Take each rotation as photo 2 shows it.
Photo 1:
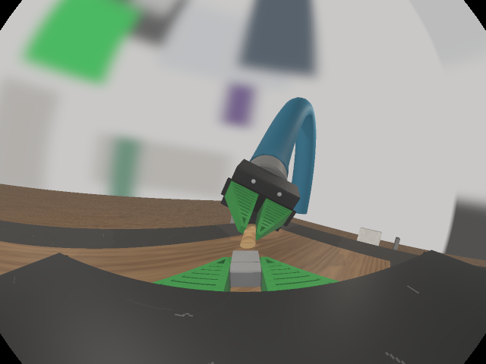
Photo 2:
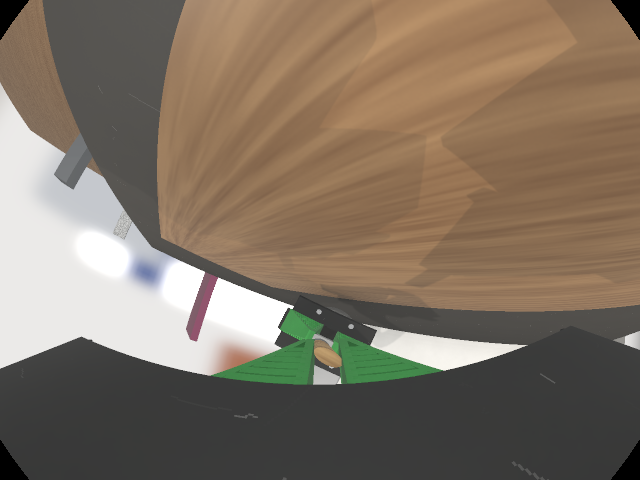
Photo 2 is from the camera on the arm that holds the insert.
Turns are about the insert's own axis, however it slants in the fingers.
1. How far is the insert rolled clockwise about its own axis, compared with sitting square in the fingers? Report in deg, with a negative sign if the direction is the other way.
32
